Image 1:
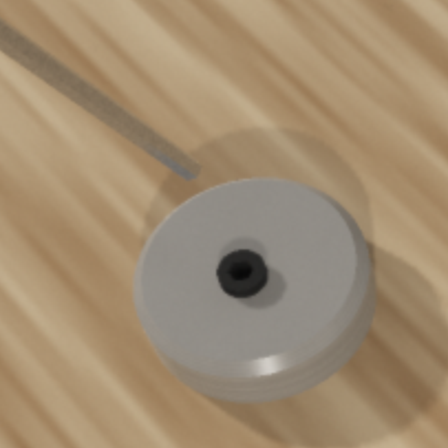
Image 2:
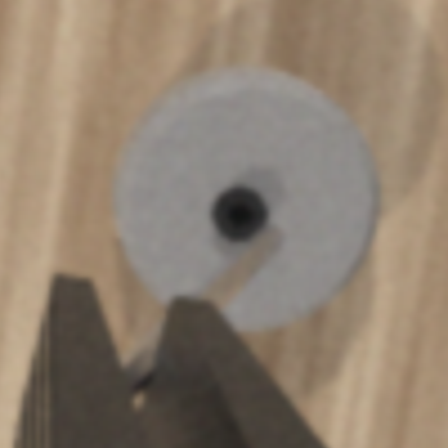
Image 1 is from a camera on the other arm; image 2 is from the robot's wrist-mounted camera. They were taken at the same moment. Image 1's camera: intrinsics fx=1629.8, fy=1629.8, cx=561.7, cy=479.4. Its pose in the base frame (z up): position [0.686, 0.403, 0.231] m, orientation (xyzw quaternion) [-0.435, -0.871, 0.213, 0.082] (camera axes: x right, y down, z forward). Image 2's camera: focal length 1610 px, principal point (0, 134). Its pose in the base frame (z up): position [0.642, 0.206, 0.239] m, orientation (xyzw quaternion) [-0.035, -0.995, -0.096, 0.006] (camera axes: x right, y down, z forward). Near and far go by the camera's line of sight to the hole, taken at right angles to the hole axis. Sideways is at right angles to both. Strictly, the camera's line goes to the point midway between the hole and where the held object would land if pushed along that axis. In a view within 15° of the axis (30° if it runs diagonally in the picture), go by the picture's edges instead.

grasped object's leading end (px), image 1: (192, 170)
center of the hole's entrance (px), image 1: (241, 270)
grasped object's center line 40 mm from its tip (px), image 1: (23, 50)
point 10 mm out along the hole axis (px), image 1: (226, 234)
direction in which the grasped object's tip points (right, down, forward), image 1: [0.32, 0.20, 0.92]
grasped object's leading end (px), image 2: (272, 237)
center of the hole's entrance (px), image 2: (241, 216)
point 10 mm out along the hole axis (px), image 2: (253, 233)
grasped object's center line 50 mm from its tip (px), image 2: (181, 325)
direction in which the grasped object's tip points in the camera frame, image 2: [0.34, -0.12, 0.93]
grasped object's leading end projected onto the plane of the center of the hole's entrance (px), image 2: (241, 195)
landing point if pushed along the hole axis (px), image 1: (228, 259)
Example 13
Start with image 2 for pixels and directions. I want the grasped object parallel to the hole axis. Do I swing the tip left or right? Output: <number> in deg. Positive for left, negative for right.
21
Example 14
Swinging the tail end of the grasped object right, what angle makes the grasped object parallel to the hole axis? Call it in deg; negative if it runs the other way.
21
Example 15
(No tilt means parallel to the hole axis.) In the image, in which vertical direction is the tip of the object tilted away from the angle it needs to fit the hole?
Down
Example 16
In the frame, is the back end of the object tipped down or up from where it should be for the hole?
up
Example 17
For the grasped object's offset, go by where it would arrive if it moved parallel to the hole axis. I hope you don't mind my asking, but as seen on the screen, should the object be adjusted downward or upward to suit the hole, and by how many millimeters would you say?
Downward, 3.1 mm
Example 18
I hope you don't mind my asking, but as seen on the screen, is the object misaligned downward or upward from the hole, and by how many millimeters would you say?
Upward, 3.1 mm
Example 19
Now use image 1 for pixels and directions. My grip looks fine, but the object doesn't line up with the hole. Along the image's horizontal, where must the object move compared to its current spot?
To the right of it.
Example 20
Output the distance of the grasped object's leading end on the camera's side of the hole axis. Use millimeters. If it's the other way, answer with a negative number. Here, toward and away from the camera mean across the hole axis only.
-2.8
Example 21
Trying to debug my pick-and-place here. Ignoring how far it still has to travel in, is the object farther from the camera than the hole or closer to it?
Farther
